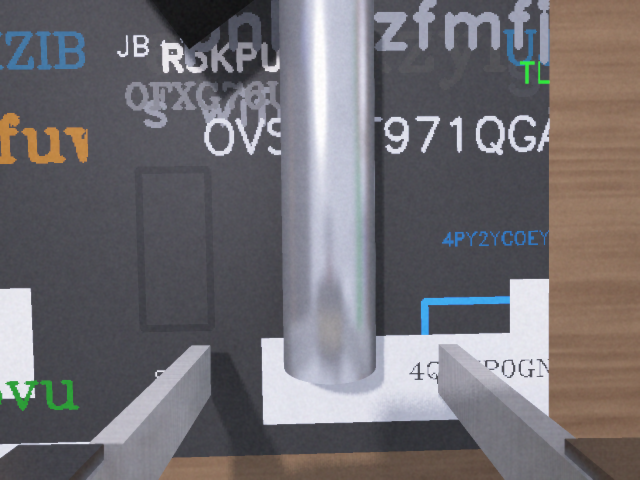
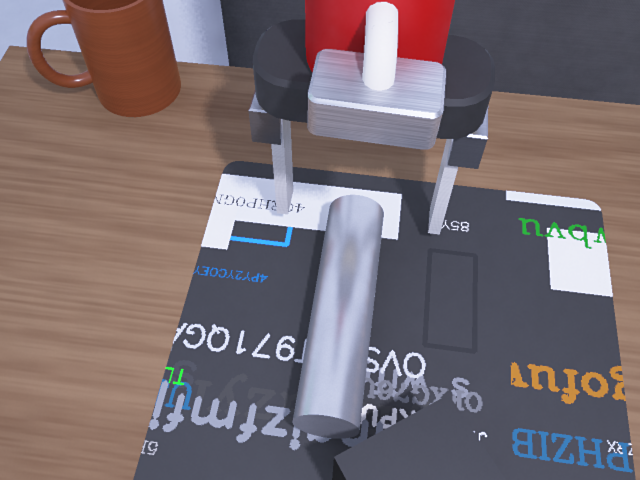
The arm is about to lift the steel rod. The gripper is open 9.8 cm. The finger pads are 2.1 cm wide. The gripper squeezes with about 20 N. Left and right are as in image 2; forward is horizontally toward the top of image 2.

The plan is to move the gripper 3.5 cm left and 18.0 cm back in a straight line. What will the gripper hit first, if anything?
The box
